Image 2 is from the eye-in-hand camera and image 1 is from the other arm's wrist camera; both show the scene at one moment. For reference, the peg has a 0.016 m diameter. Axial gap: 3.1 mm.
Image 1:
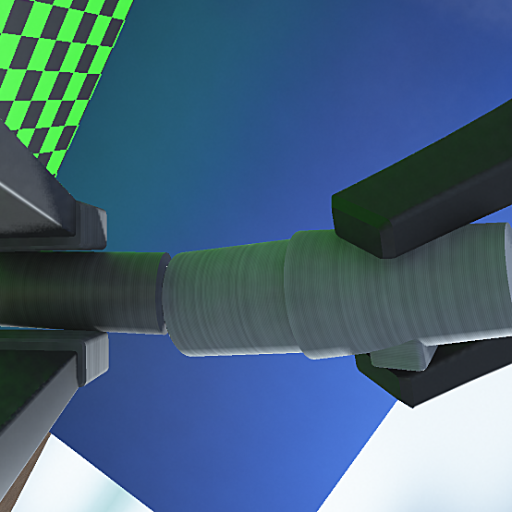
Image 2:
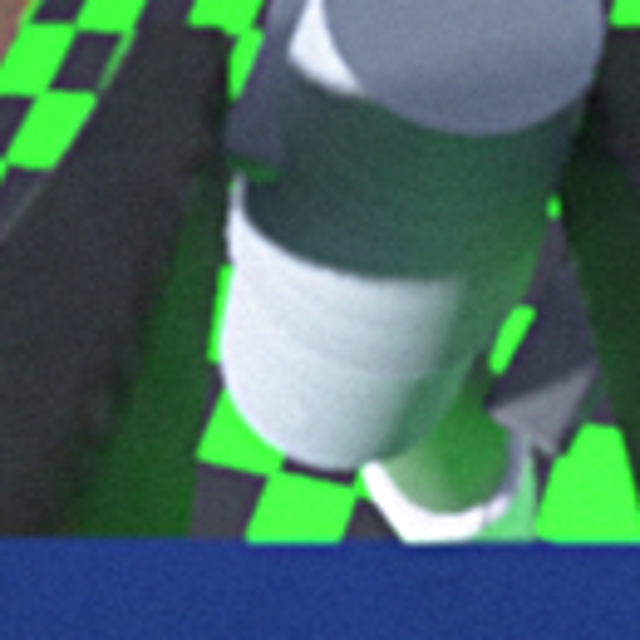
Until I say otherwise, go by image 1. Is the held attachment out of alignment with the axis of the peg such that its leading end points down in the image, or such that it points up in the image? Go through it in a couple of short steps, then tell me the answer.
Leading end at [187, 304]
50 mm back along its center line: [464, 281]
If it were straight, that would be at [469, 314]
The difference has a component of 31.2 px up in the image
At about 5.98 px/mm, that's 31.2 / 5.98 = 5.2 mm
Its tail end leans asin(5.2 / 50) = 6° that way, so its leading end points down in the image
So: Down
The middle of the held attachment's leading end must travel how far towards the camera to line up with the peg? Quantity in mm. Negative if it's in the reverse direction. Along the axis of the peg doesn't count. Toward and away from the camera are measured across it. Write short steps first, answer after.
Image 1: leading end at [187, 304], peg at [165, 293]
Image 2: leading end at [340, 350], peg at [394, 323]
Let g be the gap along the axis, d the offset away from image 1's camera, and s the offset downward in image 1
s ≈ 2.0 mm
In image 1 it looks 4.2 mm out along the axis: 0.97 g + 0.24 d = 4.2
In image 2 it looks -5.1 mm across the axis (right is positive): -0.83 d - 0.56 s = -5.1
Solving: g = 3.1 mm, d = 4.8 mm
So: 4.8
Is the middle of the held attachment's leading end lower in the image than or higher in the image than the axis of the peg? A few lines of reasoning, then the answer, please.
Leading end at [187, 304], peg at [165, 293]
Gap along the axis ≈ 3.1 mm
Pushed straight on, it lands at [171, 303]
Its miss has a component of 9.9 px down in the image
Scale that way ≈ 5.08 px/mm
Offset = 9.9 / 5.08 = 1.9 mm
So: Lower
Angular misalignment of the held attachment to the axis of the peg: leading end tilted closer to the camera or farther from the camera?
Farther
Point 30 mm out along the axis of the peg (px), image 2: [358, 234]
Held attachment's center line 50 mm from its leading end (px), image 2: [441, 64]
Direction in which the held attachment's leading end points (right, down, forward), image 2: [-0.13, 0.57, 0.81]
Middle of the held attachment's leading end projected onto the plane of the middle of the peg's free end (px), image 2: [344, 357]
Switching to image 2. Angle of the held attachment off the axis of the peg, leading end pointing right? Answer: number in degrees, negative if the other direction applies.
-14
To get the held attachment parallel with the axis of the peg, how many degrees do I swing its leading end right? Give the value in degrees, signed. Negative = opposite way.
14
